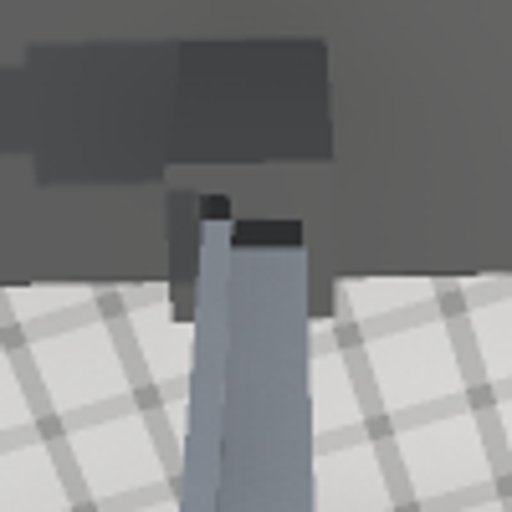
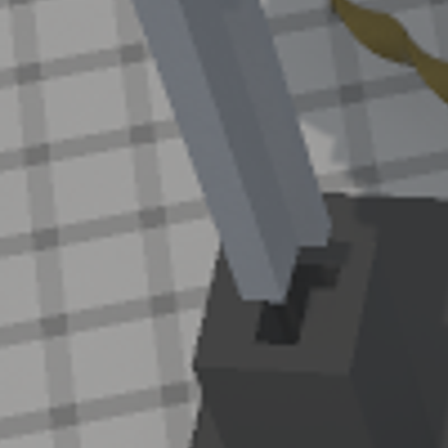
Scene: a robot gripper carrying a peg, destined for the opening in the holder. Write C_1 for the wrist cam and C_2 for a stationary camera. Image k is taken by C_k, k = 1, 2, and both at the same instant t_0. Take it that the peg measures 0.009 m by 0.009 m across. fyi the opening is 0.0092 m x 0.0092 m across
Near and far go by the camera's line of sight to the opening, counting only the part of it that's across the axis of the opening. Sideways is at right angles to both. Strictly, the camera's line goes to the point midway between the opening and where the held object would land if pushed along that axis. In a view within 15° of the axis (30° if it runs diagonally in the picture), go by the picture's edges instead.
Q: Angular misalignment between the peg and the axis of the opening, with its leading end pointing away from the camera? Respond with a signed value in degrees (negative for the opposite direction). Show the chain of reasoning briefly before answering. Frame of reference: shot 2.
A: Leading end at [273, 260]
30 mm back along its center line: [201, 53]
If it were straight, that would be at [201, 53]
The difference has a component of 0.0 px further from the camera
At about 9.16 px/mm, that's 0.0 / 9.16 = 0.0 mm
Its back end leans asin(0.0 / 30) = 0° that way
=> 0
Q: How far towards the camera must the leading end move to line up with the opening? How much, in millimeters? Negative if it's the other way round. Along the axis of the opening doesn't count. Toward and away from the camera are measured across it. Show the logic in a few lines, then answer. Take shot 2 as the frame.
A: Shot 2: leading end at [273, 260], opening at [284, 303]
Shot 1: leading end at [253, 268], opening at [250, 243]
Let g be the gap along the axis, d the offset away from shot 2's camera, and s the offset to the right in shot 2
s ≈ 0.3 mm
In shot 2 it looks 4.0 mm out along the axis: 0.6 g + 0.8 d = 4.0
In shot 1 it looks 0.3 mm across the axis (right is positive): -0.88 d - 0.48 s = 0.3
Solving: g = 7.3 mm, d = -0.5 mm
=> -0.5
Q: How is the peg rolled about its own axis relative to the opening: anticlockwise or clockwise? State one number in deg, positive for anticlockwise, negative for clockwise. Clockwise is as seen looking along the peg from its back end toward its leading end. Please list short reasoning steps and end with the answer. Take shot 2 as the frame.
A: Across its leading end, its midline runs from [226, 256] to [321, 264]
Matched to the opening, that would run from [226, 258] to [321, 263]
So it's rolled about 2° clockwise
=> -2
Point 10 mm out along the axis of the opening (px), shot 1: [249, 286]
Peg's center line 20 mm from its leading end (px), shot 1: [251, 364]
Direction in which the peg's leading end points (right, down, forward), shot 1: [0.06, -0.52, 0.85]
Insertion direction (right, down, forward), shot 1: [0.06, -0.52, 0.85]
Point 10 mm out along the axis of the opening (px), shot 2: [263, 241]
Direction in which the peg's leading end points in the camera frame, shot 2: [0.04, 0.50, 0.86]
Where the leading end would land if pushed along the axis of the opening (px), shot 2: [289, 307]
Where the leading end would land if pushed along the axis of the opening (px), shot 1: [254, 237]
